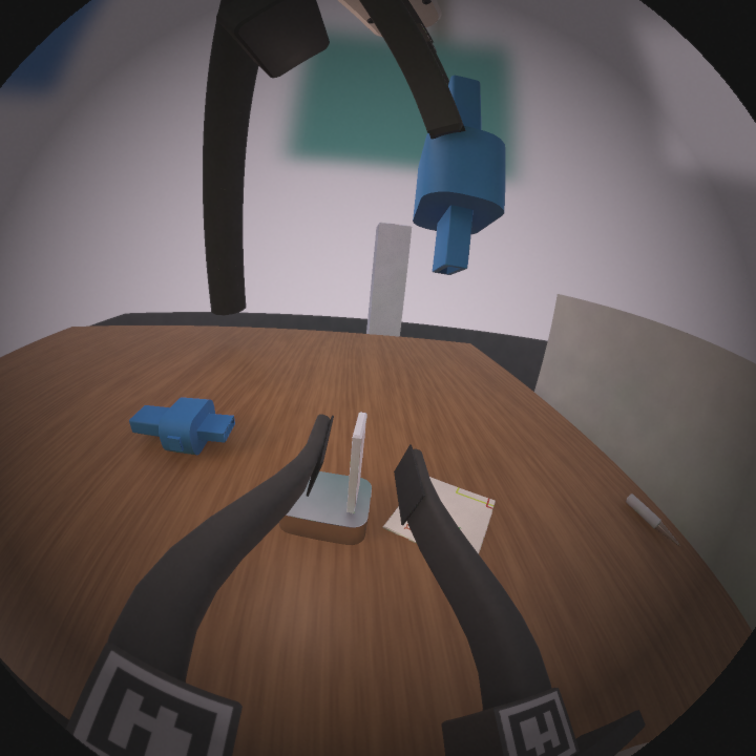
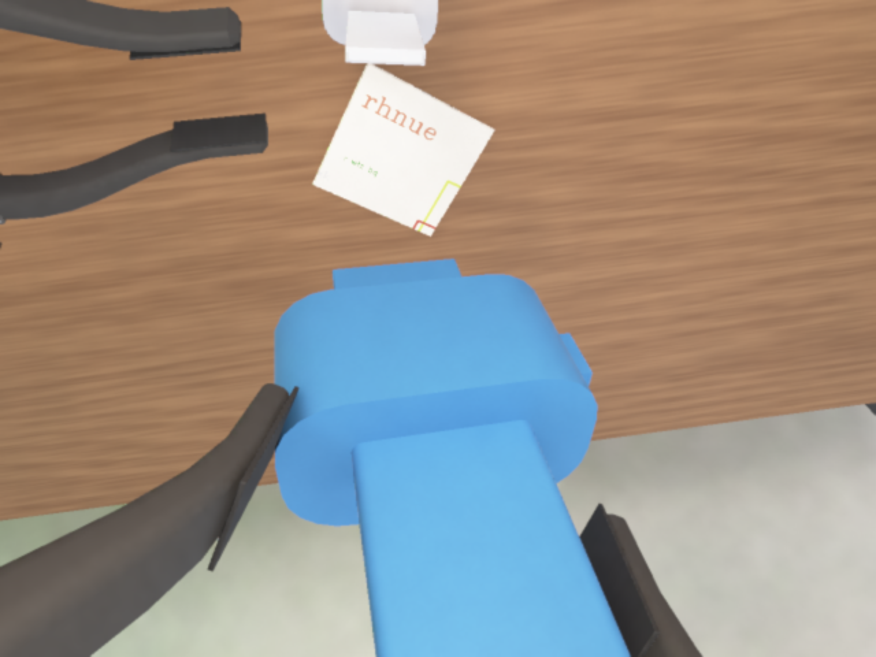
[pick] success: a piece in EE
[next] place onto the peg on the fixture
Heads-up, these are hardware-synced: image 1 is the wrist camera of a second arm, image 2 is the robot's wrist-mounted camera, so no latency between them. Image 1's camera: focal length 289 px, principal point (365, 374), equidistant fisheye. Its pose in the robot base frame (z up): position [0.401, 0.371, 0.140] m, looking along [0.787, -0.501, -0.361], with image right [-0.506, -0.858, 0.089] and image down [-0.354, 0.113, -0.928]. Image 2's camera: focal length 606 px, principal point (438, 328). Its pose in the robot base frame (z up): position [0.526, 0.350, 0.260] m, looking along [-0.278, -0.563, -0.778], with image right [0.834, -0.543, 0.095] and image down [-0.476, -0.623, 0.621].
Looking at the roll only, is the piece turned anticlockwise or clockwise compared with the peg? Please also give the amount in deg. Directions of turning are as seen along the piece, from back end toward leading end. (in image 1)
Anticlockwise, 2 degrees

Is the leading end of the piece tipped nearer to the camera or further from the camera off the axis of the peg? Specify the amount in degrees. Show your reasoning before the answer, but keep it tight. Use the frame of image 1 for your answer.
If it were straight, the piece would be seen about 91° from end-on
It's seen about 98° from end-on
Its back end leans 98 - 91 = 7° further from the camera, so its leading end points nearer to the camera
=> Nearer, 7 degrees

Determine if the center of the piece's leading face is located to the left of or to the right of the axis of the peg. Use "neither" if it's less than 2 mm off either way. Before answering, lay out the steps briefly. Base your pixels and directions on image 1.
Leading end at (447, 270), peg at (360, 423)
Gap along the axis ≈ 73.7 mm
Pushed straight on, it lands at (421, 430)
Its miss has a component of 61.5 px to the right
Scale that way ≈ 2.1 px/mm
Offset = 61.5 / 2.1 = 29.3 mm
=> Right

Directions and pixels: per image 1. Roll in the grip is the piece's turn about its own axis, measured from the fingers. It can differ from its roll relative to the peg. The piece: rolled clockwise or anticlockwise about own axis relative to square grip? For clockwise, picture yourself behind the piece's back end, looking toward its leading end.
Anticlockwise
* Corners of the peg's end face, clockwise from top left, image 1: (359, 411), (366, 412), (361, 436), (353, 435)
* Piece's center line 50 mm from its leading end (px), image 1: (457, 163)
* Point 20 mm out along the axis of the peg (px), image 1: (364, 384)
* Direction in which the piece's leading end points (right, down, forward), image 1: [-0.12, 0.96, 0.25]
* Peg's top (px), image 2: (385, 57)
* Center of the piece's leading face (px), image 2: (394, 279)
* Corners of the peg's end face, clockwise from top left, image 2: (346, 49), (424, 52), (424, 65), (346, 62)
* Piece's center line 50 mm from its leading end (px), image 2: (439, 447)
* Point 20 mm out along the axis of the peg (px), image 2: (387, 77)
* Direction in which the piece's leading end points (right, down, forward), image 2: [-0.21, -0.63, 0.75]
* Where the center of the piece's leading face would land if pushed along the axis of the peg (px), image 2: (385, 153)

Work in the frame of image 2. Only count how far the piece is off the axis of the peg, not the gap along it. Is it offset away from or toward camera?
Away

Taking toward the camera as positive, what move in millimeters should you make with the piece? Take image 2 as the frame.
29.3 mm

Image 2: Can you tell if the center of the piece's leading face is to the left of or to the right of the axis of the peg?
Left

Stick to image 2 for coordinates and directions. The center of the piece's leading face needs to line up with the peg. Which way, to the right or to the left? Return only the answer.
Right
